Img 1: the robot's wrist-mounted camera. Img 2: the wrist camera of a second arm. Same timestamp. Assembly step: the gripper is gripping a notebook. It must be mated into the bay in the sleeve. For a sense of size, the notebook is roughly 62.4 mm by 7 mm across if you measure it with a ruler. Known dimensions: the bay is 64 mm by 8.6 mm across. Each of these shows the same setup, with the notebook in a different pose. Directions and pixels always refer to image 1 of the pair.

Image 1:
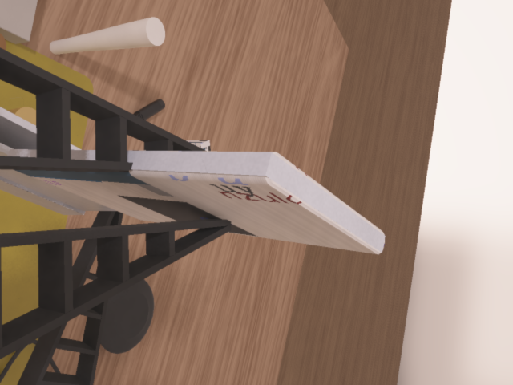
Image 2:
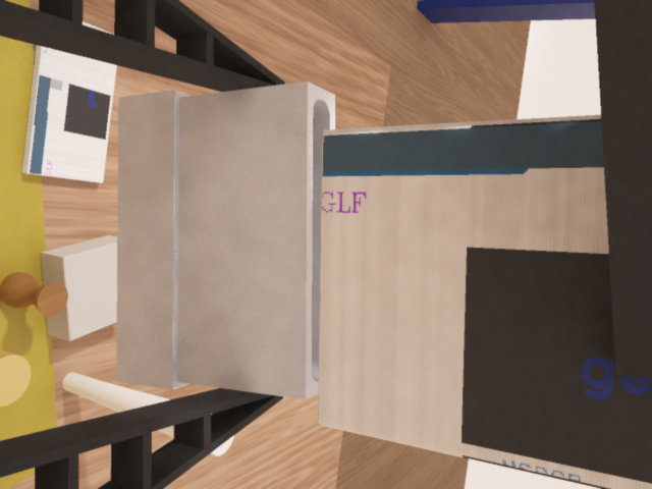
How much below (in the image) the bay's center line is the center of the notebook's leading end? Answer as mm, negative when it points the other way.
+10.8
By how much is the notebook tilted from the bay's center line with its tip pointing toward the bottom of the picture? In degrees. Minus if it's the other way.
-5
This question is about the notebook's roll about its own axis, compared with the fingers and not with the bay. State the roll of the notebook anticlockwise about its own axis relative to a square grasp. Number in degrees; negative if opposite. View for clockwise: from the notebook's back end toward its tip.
-20
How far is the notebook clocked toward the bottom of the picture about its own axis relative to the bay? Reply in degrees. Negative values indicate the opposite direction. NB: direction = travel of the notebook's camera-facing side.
+3
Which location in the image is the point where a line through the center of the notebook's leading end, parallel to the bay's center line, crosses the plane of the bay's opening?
(77, 189)
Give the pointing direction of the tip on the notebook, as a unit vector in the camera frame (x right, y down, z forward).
[-0.79, -0.05, 0.61]

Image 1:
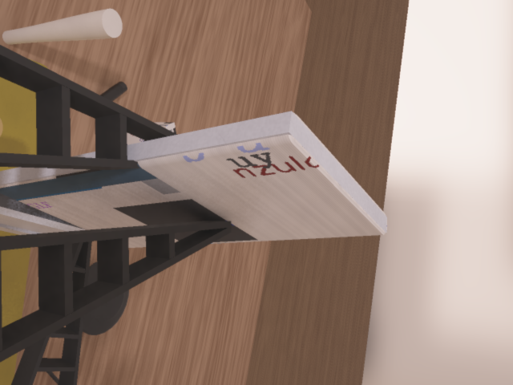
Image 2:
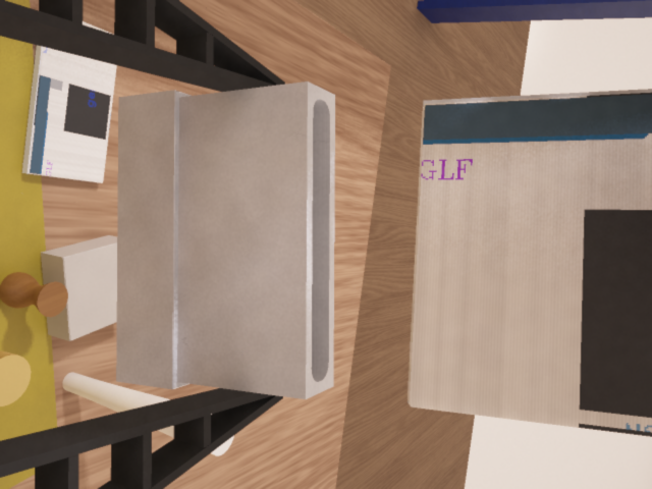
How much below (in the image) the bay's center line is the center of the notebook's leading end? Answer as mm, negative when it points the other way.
+3.7
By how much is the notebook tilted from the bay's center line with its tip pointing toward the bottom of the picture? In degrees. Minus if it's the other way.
+5
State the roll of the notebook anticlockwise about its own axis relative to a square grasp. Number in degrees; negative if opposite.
-23
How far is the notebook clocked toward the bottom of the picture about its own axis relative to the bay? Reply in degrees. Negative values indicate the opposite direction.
-7
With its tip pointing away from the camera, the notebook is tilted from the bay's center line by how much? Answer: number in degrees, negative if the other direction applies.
-3
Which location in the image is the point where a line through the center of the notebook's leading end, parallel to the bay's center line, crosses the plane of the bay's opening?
(35, 213)
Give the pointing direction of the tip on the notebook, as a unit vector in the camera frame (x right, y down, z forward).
[-0.85, 0.10, 0.52]
